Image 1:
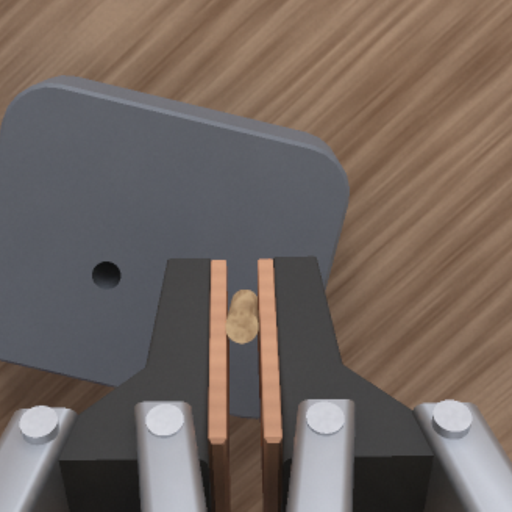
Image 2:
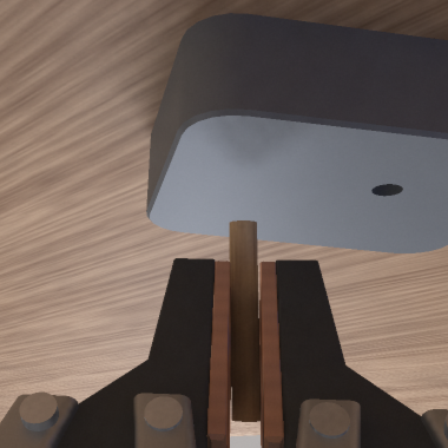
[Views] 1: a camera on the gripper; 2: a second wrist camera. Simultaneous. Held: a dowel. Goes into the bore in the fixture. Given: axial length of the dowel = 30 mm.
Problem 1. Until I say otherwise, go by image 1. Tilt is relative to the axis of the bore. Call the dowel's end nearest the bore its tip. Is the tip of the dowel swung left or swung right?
It's swung right.

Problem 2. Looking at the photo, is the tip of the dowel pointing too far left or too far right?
It's pointing too far right.

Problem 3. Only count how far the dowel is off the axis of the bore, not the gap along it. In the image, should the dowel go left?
Yes

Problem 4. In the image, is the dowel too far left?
No

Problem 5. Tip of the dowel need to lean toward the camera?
Yes

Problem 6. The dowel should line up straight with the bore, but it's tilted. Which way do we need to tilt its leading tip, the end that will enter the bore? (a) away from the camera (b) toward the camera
b
